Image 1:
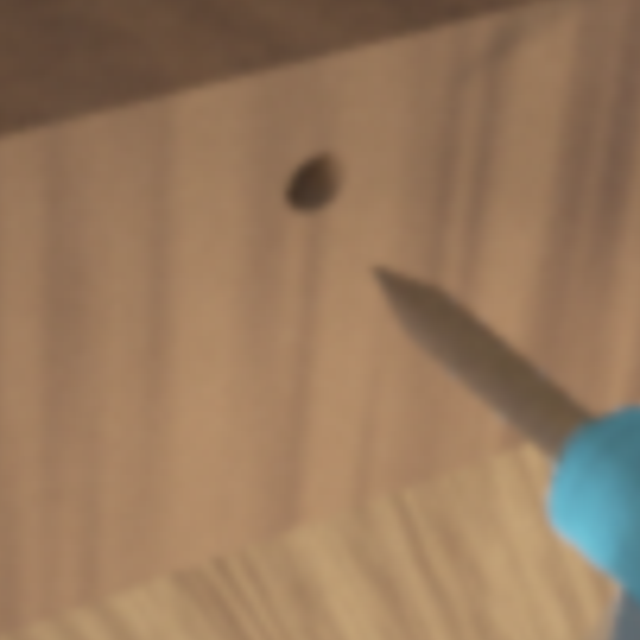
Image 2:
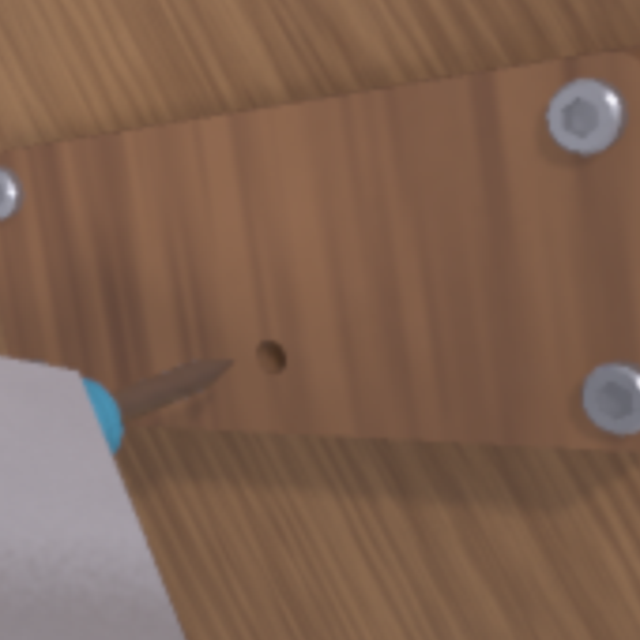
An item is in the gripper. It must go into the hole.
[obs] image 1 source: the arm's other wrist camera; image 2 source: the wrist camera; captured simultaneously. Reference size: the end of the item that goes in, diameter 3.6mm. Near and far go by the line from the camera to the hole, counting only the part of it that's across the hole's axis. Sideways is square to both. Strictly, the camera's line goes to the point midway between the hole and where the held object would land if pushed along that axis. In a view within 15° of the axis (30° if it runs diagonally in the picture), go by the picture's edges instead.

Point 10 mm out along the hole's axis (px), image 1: (406, 272)
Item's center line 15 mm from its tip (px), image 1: (529, 401)
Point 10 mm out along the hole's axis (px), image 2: (216, 378)
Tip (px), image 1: (374, 269)
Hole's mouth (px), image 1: (316, 183)
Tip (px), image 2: (232, 361)
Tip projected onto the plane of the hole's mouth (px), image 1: (308, 202)

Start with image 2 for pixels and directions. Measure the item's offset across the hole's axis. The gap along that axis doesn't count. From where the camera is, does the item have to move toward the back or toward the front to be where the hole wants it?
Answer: back
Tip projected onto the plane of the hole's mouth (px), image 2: (272, 346)

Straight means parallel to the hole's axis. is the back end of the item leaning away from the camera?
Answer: yes
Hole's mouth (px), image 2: (271, 357)
